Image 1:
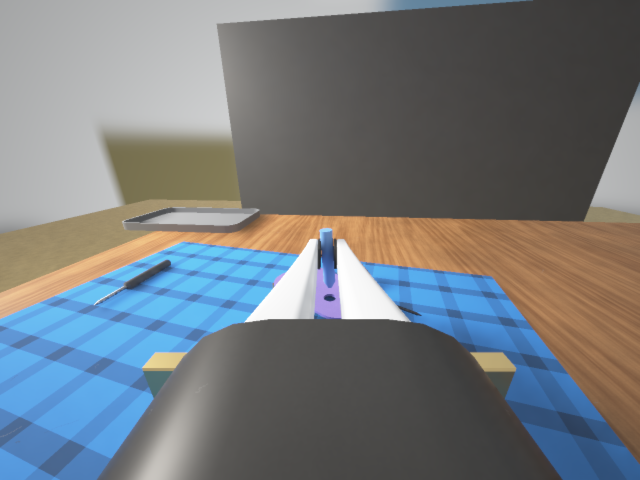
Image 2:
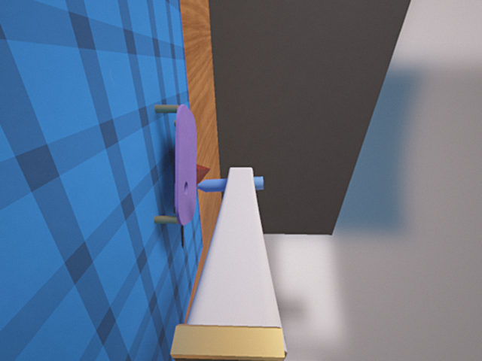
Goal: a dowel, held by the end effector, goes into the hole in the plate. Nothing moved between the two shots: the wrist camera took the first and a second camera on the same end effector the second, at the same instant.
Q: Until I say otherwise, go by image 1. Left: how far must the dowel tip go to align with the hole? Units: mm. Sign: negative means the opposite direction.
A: +0.1

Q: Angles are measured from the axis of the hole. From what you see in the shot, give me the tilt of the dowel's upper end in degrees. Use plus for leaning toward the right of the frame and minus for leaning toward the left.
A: -4°

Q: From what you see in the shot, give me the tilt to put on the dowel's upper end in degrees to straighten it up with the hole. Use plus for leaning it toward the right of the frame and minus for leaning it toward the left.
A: 4°

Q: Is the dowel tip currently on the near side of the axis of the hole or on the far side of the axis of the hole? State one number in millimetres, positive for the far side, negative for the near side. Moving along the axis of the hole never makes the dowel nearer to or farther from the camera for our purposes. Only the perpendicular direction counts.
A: +2.1

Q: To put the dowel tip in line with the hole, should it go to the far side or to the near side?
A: Near side
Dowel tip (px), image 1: (329, 287)
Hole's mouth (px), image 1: (329, 297)
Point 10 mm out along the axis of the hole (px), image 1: (329, 286)
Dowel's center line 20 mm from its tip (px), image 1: (328, 262)
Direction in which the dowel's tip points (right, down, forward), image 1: [0.07, 0.94, 0.32]
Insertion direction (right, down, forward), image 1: [0.01, 0.94, 0.35]
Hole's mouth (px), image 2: (186, 188)
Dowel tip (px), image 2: (198, 186)
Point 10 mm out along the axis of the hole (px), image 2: (200, 188)
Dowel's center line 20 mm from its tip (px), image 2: (226, 185)
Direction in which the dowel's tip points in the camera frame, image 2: [-1.00, 0.05, 0.04]
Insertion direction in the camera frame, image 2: [-1.00, -0.01, 0.02]
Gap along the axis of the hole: 7.8 mm
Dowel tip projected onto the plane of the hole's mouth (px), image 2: (186, 186)
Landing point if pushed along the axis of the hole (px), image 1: (329, 295)
